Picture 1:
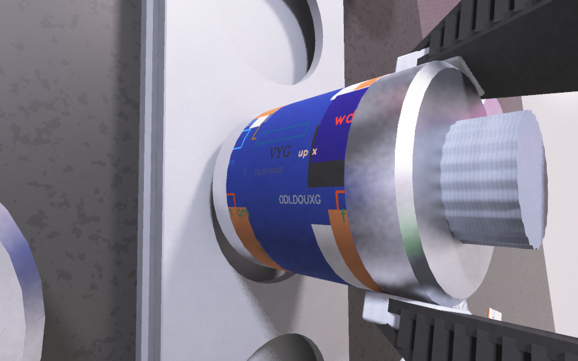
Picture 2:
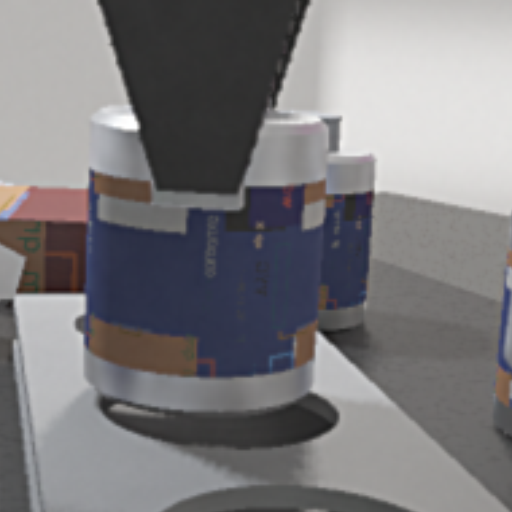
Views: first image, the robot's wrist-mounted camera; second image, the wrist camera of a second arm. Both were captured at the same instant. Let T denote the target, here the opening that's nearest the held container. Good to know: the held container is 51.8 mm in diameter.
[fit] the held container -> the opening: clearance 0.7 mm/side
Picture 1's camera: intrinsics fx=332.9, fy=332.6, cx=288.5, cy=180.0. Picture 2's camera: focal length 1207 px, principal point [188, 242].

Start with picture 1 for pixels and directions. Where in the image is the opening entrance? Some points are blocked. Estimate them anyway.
[277, 207]

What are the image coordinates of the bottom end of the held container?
[275, 188]

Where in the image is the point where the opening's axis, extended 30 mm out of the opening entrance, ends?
[345, 208]

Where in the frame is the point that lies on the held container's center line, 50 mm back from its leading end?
[416, 183]

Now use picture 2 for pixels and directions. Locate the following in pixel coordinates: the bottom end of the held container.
[197, 383]

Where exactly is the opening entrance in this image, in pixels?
[219, 407]

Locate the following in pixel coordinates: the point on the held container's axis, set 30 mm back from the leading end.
[203, 252]

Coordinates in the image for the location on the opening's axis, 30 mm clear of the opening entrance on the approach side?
[226, 275]

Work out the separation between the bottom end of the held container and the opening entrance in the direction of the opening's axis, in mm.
3.6 mm

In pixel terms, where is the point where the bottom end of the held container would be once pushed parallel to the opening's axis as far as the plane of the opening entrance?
[197, 398]

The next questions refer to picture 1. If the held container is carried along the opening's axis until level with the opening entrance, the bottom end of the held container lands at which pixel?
[269, 189]

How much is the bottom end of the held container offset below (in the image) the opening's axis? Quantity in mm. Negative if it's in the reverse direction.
-6.5

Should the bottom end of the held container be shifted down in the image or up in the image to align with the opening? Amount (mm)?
Down, 6.5 mm

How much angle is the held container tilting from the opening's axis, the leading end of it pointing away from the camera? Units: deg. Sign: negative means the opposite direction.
0

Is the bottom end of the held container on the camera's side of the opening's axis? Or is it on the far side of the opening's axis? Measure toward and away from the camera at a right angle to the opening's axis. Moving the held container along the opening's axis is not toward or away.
Camera's side

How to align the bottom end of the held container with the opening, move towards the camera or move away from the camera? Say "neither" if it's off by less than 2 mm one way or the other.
Away

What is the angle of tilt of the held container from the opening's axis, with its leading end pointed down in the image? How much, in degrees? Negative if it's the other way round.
0
